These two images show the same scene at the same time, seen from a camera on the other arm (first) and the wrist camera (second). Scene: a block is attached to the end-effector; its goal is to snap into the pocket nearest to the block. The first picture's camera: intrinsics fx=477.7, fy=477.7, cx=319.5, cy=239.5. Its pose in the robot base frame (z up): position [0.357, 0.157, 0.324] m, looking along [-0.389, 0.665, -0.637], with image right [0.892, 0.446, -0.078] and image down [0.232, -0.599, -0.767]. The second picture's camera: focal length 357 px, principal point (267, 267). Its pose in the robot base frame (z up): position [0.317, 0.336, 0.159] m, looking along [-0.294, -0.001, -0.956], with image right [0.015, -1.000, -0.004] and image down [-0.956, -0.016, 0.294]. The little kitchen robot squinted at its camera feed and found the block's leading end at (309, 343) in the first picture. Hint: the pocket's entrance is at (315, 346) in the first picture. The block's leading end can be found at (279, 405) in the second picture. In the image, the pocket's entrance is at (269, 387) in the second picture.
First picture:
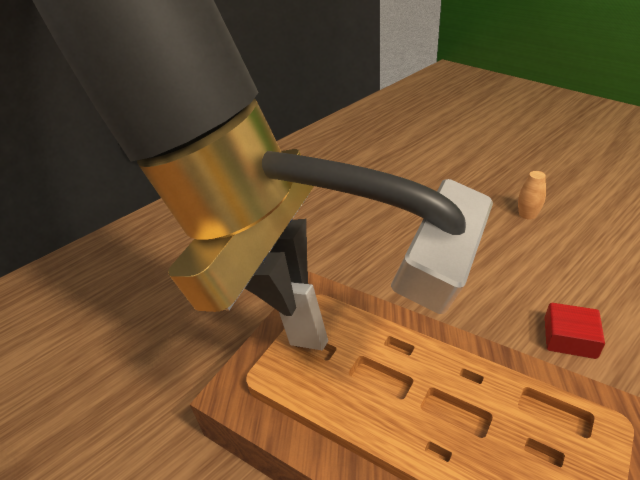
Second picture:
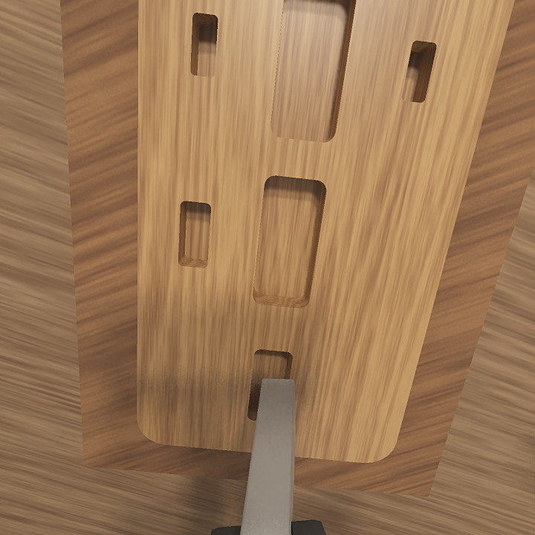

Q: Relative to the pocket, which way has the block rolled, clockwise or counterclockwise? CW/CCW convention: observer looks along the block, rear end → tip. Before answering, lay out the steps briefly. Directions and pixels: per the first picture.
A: Across its tip, its midline runs from (294, 340) to (324, 345)
Matched to the pocket, that would run from (295, 339) to (323, 347)
So it's rolled about 8° counterclockwise
=> counterclockwise

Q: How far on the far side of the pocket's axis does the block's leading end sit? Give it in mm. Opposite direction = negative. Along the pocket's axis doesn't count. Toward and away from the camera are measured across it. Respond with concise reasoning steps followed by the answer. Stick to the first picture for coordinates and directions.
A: The first picture: tip at (309, 343), pocket at (315, 346)
The second picture: tip at (279, 405), pocket at (269, 387)
Let g be the gap along the axis, d the offset away from the first picture's camera, and s the offset to the right in the first picture
s ≈ -4.0 mm
In the first picture it looks 2.7 mm out along the axis: 0.62 g + 0.79 d + 0.01 s = 2.7
In the second picture it looks 3.4 mm across the axis (right is positive): -0.84 d - 0.54 s = 3.4
Solving: g = 6.3 mm, d = -1.5 mm
=> -1.5

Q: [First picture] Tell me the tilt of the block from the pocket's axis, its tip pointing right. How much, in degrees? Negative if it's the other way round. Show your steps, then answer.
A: Tip at (309, 343)
30 mm back along its center line: (298, 309)
If it were straight, that would be at (305, 314)
The difference has a component of 5.4 px left
At about 1.52 px/mm, that's 5.4 / 1.52 = 3.6 mm
Its rear end leans asin(3.6 / 30) = 7° that way, so its tip points right
=> +7

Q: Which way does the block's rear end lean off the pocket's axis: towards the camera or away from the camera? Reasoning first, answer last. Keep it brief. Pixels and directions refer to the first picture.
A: Tip at (309, 343)
30 mm back along its center line: (298, 309)
If it were straight, that would be at (305, 314)
The difference has a component of 6.3 px away from the camera
At about 1.14 px/mm, that's 6.3 / 1.14 = 5.5 mm
Its rear end leans asin(5.5 / 30) = 11° that way, so its tip points towards the camera
=> away
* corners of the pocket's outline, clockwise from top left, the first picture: (303, 332), (337, 347), (328, 361), (293, 345)
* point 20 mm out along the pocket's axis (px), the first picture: (313, 328)
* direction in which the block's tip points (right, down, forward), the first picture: [0.22, 0.85, 0.48]
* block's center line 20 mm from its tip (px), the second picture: (275, 463)
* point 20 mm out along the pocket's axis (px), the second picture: (269, 429)
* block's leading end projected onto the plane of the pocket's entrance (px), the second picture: (279, 393)
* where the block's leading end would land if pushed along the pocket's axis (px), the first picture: (310, 349)

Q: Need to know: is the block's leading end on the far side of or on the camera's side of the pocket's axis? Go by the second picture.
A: far side
